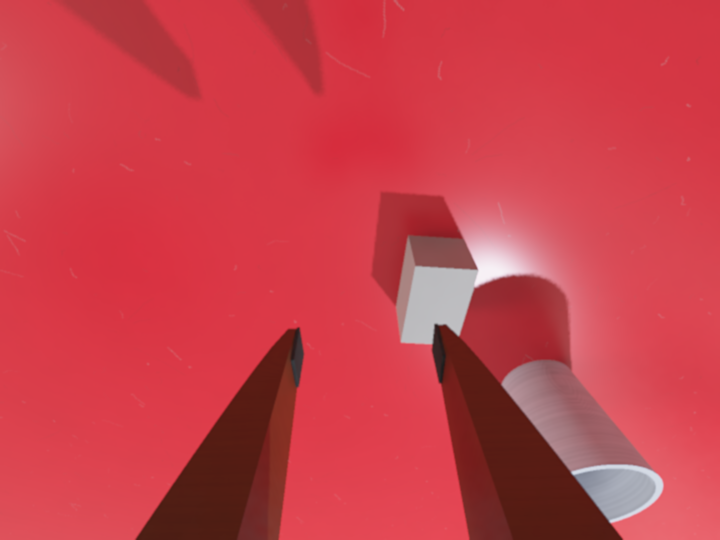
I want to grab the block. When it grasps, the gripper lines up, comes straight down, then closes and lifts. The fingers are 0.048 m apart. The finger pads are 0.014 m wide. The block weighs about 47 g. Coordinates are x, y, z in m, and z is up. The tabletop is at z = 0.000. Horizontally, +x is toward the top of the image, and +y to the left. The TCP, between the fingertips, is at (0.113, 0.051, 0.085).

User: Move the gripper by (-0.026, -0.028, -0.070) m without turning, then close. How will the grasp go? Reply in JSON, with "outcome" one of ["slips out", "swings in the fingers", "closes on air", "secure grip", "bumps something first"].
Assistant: {"outcome": "bumps something first"}
